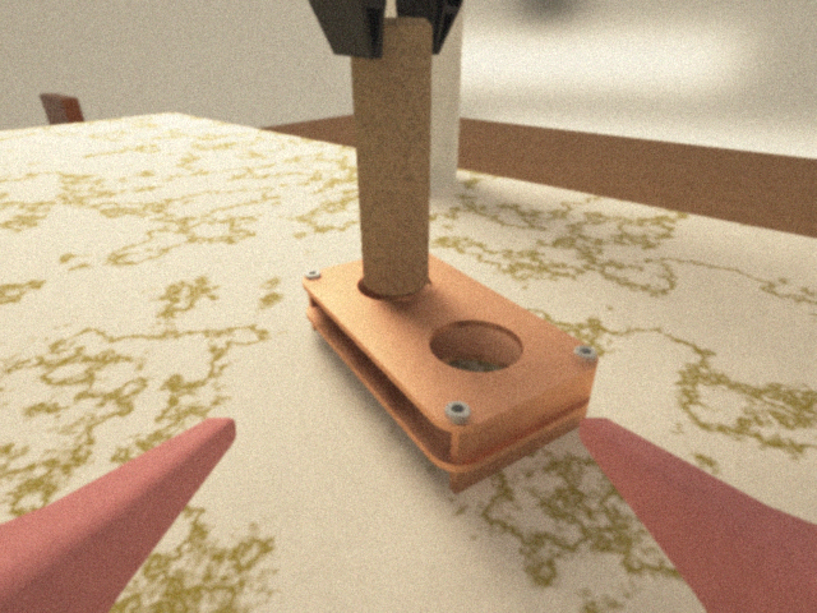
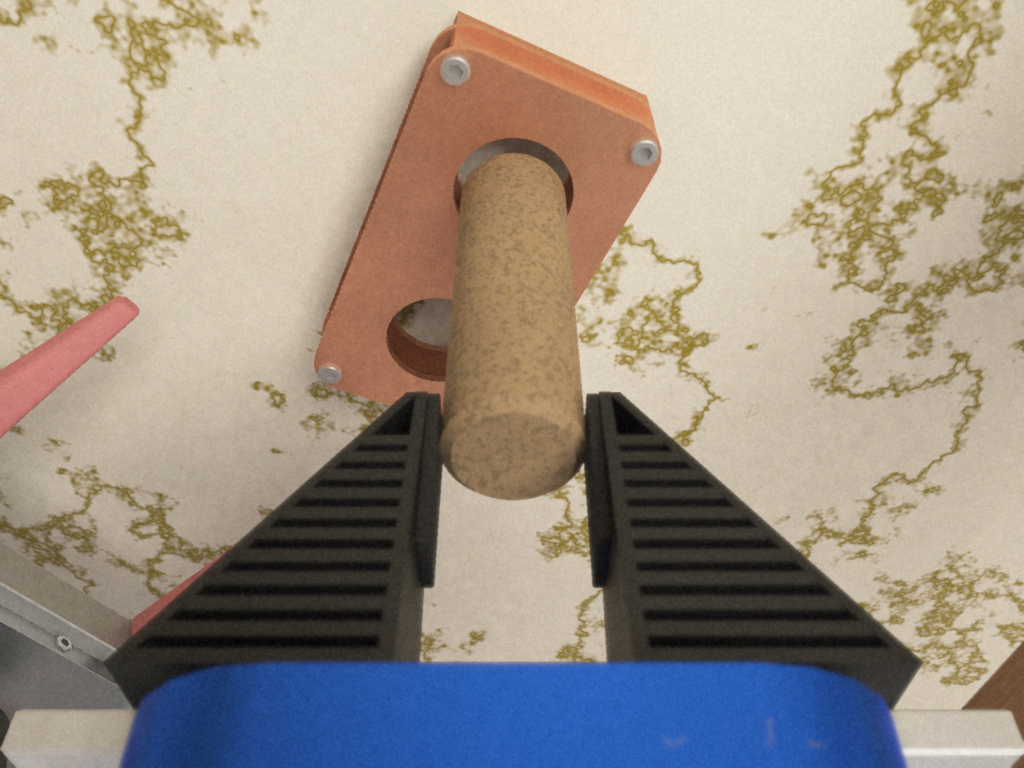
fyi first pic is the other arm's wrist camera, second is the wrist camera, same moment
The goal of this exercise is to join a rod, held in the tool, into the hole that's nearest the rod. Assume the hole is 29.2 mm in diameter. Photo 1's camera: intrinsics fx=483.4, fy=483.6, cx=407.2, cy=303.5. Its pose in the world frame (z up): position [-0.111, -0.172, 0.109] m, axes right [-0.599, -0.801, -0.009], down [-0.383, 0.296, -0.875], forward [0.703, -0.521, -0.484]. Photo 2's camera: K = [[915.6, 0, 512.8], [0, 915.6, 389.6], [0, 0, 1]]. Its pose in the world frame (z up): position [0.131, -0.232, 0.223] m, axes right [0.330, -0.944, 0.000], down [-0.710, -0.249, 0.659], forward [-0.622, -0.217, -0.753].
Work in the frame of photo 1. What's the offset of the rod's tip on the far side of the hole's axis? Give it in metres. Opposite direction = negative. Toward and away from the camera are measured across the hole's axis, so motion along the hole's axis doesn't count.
-0.0005
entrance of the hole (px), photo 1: x=394, y=284
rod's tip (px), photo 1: x=396, y=284
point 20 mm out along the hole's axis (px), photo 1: x=393, y=235
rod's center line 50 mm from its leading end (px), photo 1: x=393, y=151
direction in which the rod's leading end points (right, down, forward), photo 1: [0.01, 0.87, 0.48]
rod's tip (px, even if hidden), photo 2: x=513, y=197
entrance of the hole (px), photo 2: x=513, y=194
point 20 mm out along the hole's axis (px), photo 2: x=513, y=238
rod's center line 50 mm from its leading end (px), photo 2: x=513, y=321
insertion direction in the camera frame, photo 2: [0.00, -0.66, 0.75]
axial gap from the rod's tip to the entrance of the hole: 0.0002 m
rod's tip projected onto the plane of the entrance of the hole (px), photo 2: x=513, y=196
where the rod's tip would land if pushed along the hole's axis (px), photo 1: x=396, y=284
